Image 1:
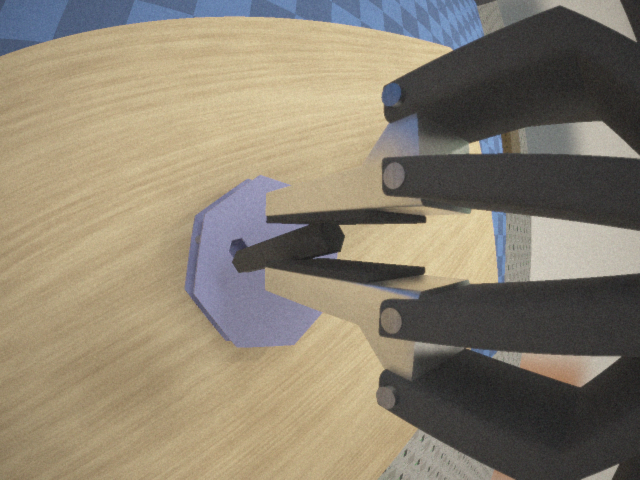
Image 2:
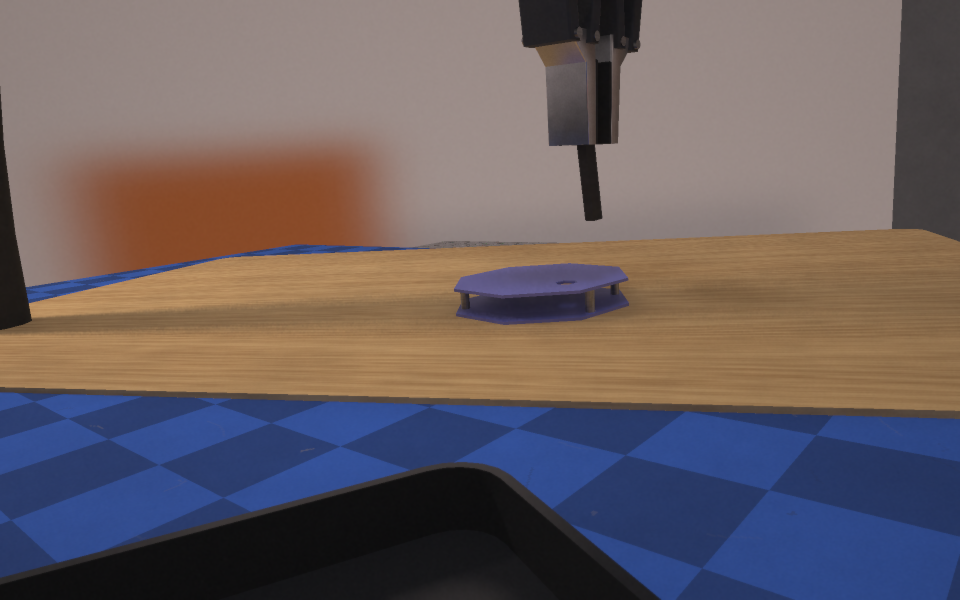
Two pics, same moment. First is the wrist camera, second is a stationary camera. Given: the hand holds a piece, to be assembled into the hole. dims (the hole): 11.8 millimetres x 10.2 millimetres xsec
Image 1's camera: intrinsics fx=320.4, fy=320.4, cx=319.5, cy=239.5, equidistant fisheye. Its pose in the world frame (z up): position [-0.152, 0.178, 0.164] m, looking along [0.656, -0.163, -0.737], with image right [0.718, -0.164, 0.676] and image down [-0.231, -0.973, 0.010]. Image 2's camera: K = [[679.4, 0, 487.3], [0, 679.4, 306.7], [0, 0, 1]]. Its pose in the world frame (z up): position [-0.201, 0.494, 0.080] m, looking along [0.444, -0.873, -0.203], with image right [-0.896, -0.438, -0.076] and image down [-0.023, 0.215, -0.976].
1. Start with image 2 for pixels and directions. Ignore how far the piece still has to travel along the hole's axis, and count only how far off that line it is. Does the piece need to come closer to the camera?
No.

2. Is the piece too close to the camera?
Yes.

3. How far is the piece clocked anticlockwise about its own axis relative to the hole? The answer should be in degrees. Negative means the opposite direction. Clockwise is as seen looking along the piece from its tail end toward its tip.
-13

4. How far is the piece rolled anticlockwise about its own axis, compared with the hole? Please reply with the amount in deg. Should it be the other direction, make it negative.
-13

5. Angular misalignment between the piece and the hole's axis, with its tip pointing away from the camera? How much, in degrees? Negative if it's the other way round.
11

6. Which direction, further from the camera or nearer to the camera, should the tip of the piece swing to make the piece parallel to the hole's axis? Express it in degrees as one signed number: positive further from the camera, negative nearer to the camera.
-11

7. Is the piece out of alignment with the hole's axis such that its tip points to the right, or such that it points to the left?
Right
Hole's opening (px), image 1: (239, 249)
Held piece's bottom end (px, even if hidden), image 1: (242, 261)
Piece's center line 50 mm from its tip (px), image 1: (321, 239)
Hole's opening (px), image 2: (566, 282)
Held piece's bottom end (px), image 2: (593, 218)
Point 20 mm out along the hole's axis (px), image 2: (564, 245)
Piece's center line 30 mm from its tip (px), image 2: (587, 160)
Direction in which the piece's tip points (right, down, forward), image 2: [0.16, 0.91, 0.37]
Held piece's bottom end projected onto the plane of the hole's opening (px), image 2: (596, 282)
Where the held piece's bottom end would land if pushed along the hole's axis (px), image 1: (210, 257)

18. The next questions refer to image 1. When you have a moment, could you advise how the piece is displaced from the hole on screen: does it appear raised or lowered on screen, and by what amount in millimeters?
Lowered, 5.7 mm

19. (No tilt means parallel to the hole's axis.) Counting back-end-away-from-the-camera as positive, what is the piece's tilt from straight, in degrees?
-4 degrees

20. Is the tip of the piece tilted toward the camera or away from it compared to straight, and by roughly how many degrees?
Away from the camera, 4°

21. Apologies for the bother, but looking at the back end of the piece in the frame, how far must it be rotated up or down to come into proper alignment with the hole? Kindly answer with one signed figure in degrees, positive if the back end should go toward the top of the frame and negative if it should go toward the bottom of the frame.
-11°
